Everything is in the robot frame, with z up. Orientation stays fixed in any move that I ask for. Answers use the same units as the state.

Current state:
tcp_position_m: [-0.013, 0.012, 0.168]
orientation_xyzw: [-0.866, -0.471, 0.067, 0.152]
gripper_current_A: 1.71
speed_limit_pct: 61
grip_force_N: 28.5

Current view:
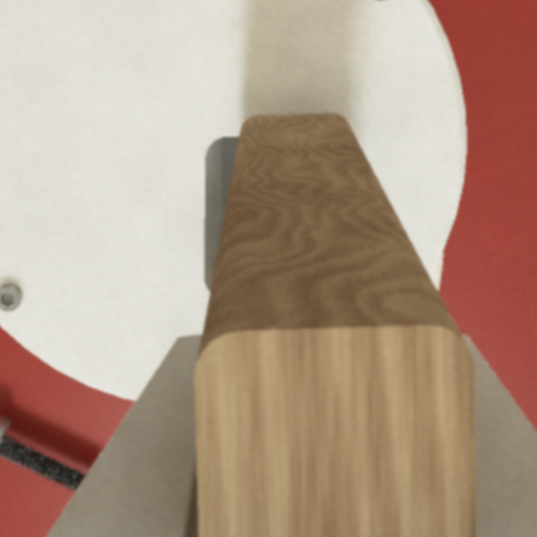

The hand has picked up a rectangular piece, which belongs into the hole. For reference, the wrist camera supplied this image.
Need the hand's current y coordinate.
0.012

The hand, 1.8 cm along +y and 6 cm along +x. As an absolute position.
[0.047, 0.030, 0.168]
